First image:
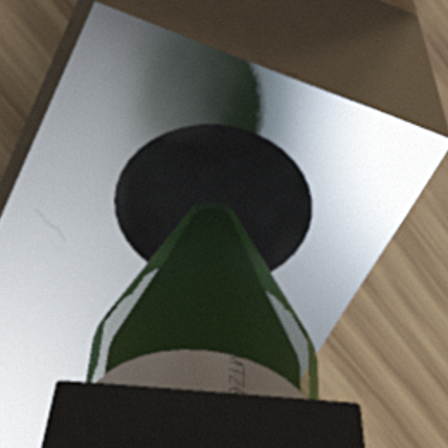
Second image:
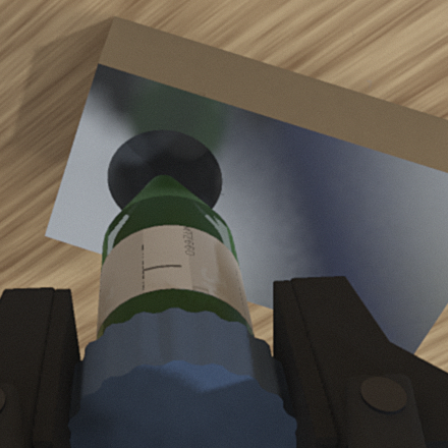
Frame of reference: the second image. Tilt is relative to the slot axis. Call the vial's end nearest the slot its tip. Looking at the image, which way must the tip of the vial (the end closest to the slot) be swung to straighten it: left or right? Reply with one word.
right

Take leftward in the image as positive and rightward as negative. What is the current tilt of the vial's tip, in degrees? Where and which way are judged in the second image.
5°

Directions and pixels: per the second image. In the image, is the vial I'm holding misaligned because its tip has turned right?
No
